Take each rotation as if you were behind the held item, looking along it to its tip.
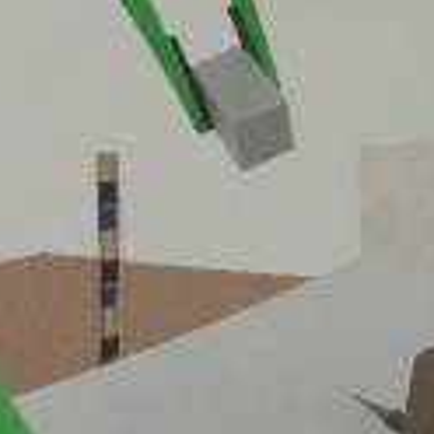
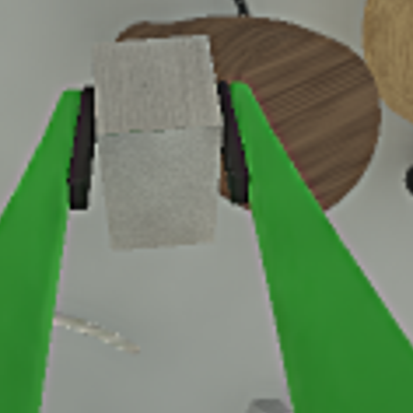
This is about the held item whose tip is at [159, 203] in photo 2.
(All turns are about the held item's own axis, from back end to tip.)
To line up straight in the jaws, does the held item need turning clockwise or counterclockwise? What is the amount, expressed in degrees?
3° clockwise
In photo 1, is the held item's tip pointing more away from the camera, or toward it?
toward
